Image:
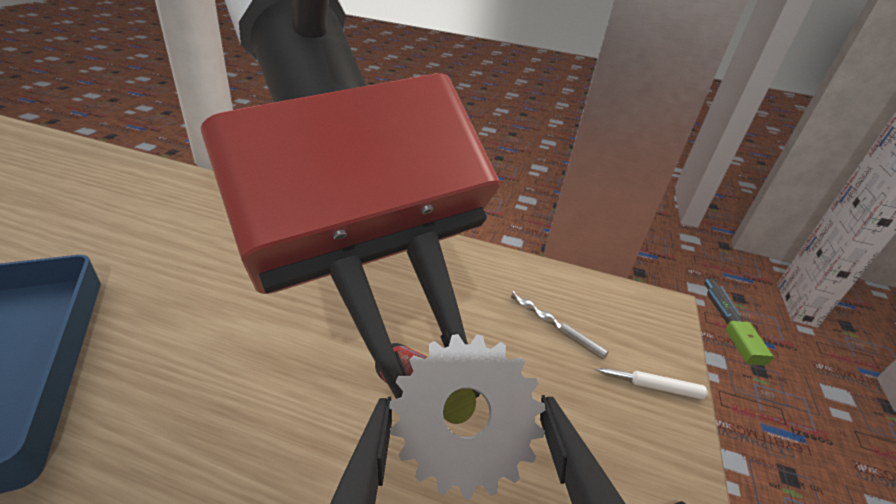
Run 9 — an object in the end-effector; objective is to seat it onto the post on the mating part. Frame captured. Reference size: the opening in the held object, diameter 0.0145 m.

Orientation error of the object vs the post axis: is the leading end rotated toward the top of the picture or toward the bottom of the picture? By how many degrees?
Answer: 14° down
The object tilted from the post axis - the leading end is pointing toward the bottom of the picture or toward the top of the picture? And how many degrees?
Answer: 14° down
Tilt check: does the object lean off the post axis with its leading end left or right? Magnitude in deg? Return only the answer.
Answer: 19° right
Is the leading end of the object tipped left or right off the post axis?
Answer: right
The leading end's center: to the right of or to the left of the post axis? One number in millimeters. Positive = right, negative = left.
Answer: -1.6
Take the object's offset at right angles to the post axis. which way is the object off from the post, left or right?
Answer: left
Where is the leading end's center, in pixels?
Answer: [466, 412]
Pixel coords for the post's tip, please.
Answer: [458, 403]
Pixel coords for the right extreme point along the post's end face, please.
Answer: [476, 402]
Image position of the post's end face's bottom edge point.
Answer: [458, 423]
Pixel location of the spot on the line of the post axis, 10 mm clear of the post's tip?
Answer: [469, 411]
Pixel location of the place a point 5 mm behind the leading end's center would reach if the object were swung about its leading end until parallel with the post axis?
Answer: [472, 416]
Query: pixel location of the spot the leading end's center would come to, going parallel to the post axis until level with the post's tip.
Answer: [453, 404]
